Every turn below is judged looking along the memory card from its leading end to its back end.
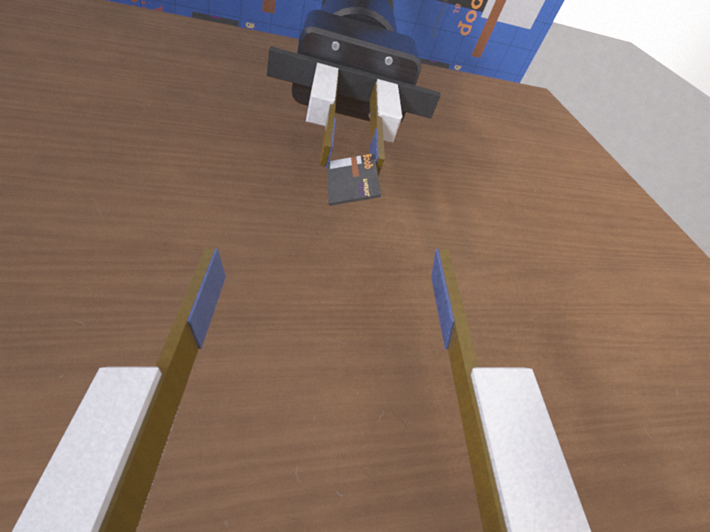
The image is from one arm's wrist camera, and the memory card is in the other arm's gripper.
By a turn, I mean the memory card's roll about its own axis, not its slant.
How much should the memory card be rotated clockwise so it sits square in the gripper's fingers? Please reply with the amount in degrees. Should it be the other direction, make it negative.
23
